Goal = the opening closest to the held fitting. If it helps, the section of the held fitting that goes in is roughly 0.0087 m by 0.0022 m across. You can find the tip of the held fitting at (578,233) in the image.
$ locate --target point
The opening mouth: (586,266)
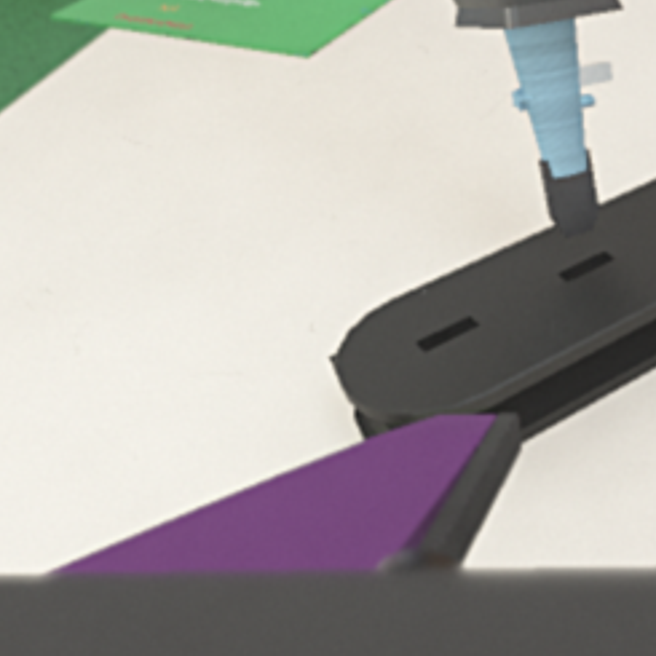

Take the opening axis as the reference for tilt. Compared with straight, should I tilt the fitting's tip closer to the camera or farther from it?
Farther from the camera.
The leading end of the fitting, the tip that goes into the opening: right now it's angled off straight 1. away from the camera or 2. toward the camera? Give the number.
2
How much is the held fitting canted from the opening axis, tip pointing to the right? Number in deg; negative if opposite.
1
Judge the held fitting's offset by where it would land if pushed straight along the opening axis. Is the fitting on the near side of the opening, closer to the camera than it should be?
No
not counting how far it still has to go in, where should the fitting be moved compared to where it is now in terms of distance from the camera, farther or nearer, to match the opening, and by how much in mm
nearer, 4 mm
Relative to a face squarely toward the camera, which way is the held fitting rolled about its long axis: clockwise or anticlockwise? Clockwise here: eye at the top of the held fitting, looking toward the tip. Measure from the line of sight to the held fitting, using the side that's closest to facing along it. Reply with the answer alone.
Anticlockwise
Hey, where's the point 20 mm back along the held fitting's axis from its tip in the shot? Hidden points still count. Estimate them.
(556,115)
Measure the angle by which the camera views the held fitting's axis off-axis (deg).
74
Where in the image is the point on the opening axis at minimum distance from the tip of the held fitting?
(583,246)
